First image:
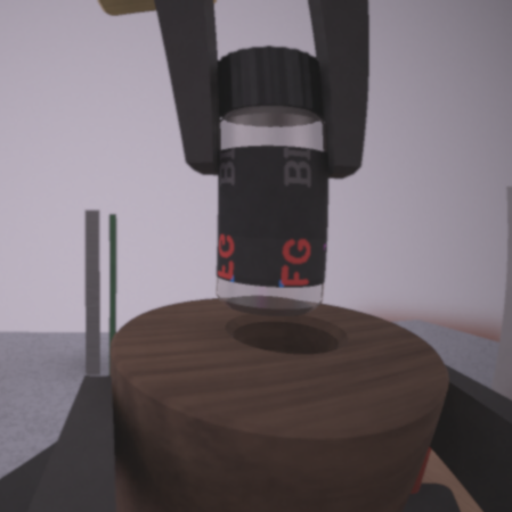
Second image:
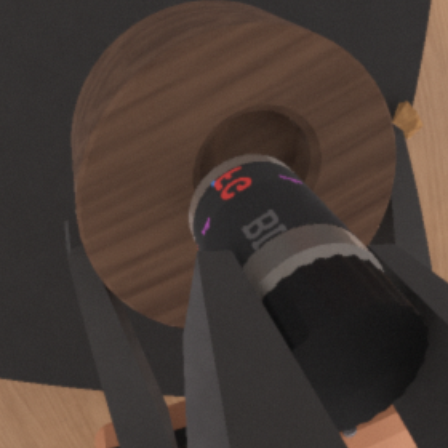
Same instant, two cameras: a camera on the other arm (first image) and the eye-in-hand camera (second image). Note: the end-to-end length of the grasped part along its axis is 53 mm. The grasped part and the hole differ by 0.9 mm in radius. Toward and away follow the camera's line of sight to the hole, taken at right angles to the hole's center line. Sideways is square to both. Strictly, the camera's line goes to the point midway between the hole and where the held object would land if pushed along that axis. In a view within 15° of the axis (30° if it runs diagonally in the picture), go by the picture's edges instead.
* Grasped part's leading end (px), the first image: (268,304)
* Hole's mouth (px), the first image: (287,330)
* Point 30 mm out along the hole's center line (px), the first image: (296,199)
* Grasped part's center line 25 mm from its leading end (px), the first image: (273,188)
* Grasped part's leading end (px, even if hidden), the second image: (243,206)
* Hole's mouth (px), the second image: (259,170)
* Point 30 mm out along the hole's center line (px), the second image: (314,241)
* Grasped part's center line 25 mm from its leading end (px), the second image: (285,268)
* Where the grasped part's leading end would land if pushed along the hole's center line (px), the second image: (234,191)
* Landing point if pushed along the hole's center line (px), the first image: (265,335)

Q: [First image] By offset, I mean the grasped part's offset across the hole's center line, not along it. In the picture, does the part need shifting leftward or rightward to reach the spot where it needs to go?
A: It needs shifting rightward.

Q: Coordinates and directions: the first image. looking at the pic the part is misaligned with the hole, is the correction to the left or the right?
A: to the right

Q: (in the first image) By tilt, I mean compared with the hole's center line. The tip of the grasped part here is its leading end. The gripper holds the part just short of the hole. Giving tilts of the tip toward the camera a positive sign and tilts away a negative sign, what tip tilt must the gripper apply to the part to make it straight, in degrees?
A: -2°

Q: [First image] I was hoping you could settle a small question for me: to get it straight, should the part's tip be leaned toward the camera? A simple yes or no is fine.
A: No

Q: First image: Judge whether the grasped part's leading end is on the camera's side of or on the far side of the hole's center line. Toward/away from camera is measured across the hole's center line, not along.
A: Camera's side

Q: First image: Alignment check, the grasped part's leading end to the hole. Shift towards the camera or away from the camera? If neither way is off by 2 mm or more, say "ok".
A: Away
